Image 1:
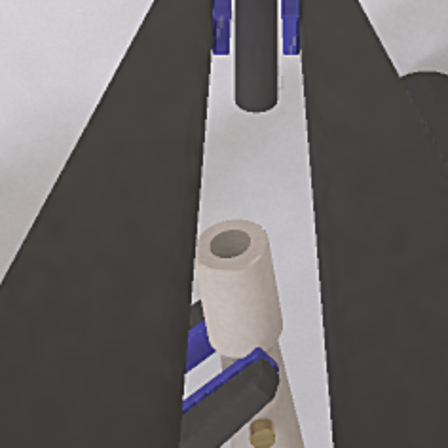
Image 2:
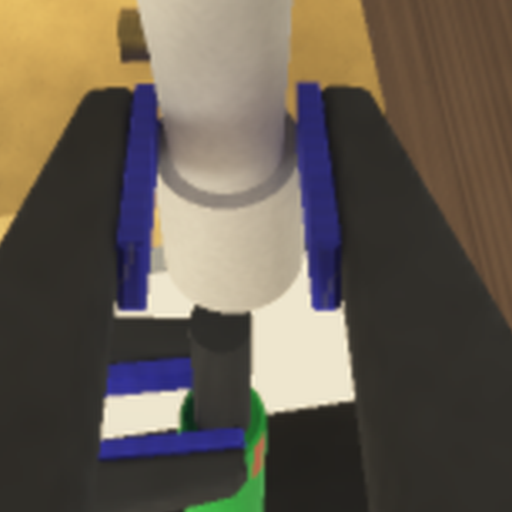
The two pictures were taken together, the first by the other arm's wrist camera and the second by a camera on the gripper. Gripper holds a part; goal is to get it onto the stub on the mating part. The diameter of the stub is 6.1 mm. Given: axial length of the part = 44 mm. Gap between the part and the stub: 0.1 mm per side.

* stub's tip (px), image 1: x=256, y=100
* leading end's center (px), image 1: x=230, y=243
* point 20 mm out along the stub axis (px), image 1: x=256, y=218
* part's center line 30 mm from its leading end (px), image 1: x=259, y=404
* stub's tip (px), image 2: x=220, y=322
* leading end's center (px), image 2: x=234, y=253
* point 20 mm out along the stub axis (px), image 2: x=219, y=236
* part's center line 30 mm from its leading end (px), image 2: x=217, y=29
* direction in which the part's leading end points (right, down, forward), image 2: [0.05, 0.68, 0.73]
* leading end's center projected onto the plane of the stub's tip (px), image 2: x=234, y=361
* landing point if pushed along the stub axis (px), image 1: x=228, y=96
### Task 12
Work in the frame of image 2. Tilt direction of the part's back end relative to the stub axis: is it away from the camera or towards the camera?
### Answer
away
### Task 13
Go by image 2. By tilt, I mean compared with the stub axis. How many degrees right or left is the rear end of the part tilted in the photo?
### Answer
2° left.
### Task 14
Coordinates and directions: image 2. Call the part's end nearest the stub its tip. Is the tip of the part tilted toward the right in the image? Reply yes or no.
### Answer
yes
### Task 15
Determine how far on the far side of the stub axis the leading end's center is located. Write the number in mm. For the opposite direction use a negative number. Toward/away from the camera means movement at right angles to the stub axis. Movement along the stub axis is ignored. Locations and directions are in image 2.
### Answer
-4
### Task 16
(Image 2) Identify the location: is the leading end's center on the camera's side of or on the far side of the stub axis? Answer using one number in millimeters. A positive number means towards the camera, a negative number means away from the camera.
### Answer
+4
